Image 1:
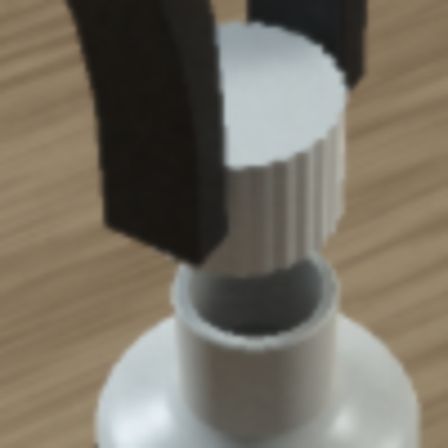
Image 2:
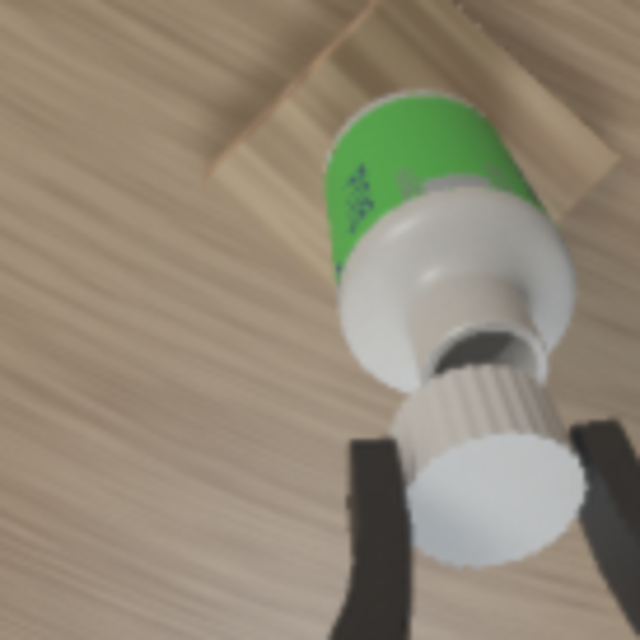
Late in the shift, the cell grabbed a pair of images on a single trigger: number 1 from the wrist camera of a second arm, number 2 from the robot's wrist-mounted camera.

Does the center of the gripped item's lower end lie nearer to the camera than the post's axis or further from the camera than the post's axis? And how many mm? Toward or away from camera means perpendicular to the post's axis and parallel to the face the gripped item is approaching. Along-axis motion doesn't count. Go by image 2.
Further, 2.7 mm
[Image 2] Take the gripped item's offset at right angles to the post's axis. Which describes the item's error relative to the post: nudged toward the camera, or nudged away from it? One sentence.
It's nudged away from the camera.
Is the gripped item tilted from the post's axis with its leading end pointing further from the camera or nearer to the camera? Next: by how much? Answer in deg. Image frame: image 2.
0°
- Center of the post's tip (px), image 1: (255, 287)
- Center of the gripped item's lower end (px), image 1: (238, 202)
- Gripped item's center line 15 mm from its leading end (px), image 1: (236, 94)
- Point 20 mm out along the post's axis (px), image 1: (253, 149)
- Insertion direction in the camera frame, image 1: [0.05, 0.67, 0.74]
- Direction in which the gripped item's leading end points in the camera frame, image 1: [0.05, 0.67, 0.74]
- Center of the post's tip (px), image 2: (485, 374)
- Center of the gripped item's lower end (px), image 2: (473, 432)
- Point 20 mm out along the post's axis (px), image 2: (515, 460)
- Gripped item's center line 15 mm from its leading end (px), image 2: (494, 502)
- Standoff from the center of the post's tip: 8.4 mm
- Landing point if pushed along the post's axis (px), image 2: (463, 398)
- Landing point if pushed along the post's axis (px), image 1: (239, 258)
